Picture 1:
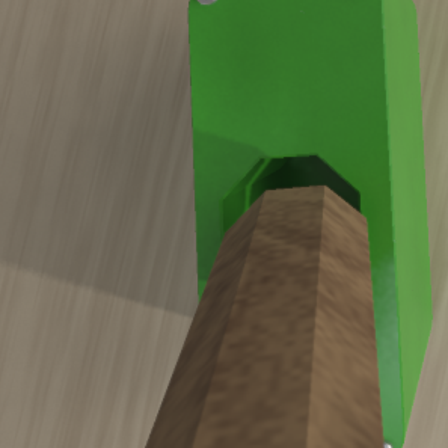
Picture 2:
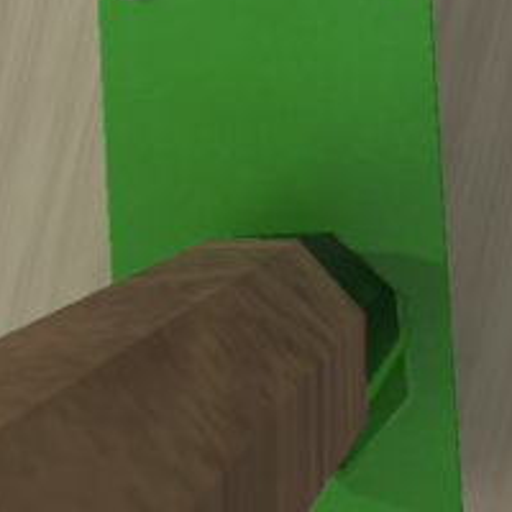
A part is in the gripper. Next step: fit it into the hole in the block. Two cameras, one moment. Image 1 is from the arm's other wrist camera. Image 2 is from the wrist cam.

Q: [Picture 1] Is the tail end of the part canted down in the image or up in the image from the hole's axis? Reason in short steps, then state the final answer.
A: Leading end at [298, 252]
50 mm back along its center line: [279, 398]
If it were straight, that would be at [206, 347]
The difference has a component of 57.8 px down in the image
At about 6.38 px/mm, that's 57.8 / 6.38 = 9.1 mm
Its tail end leans asin(9.1 / 50) = 10° that way, so its leading end points up in the image
Answer: down
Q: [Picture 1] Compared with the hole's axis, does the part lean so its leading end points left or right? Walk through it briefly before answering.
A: Leading end at [298, 252]
50 mm back along its center line: [279, 398]
If it were straight, that would be at [206, 347]
The difference has a component of 68.8 px right
At about 6.25 px/mm, that's 68.8 / 6.25 = 11.0 mm
Its tail end leans asin(11.0 / 50) = 13° that way, so its leading end points left
Answer: left
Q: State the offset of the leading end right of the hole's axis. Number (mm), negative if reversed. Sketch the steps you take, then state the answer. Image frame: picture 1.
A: Leading end at [298, 252], hole at [290, 225]
Gap along the axis ≈ 9.7 mm
Pushed straight in, it lands at [310, 240]
Its miss has a component of 19.8 px right
Scale that way ≈ 4.06 px/mm
Offset = 19.8 / 4.06 = 4.9 mm
Answer: 4.9
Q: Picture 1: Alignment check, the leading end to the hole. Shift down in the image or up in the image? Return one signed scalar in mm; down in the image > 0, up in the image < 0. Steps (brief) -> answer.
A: Leading end at [298, 252], hole at [290, 225]
Gap along the axis ≈ 9.7 mm
Pushed straight in, it lands at [310, 240]
Its miss has a component of 14.6 px down in the image
Scale that way ≈ 4.11 px/mm
Offset = 14.6 / 4.11 = 3.6 mm
Answer: -3.6
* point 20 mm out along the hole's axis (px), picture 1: [262, 250]
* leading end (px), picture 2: [252, 361]
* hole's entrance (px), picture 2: [290, 355]
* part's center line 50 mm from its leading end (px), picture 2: [103, 495]
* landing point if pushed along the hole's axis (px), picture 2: [256, 330]
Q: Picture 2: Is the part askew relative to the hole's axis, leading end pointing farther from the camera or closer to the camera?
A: farther
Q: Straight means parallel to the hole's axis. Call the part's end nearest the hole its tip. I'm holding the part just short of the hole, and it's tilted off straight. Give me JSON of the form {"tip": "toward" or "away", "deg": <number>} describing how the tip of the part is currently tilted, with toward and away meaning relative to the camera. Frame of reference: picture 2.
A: {"tip": "away", "deg": 9}
